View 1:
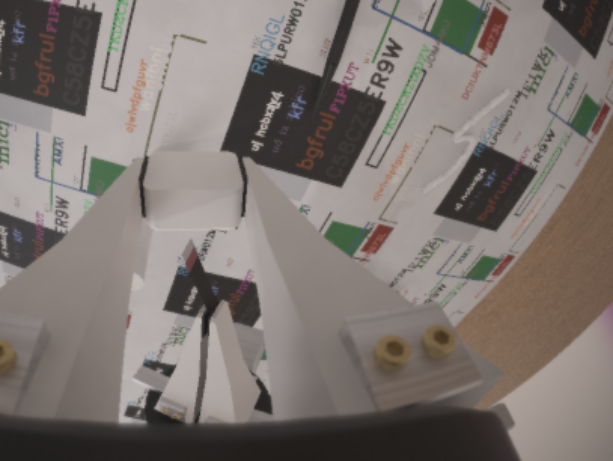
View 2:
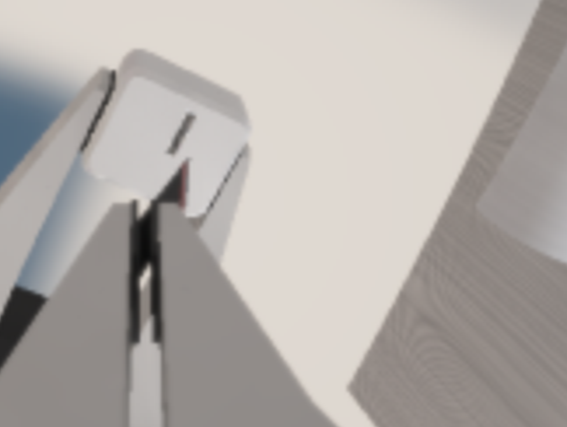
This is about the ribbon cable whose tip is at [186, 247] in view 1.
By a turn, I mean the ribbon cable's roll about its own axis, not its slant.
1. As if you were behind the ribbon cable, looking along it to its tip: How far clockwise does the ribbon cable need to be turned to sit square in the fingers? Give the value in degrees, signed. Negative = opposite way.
-3
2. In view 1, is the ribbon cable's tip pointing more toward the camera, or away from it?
toward
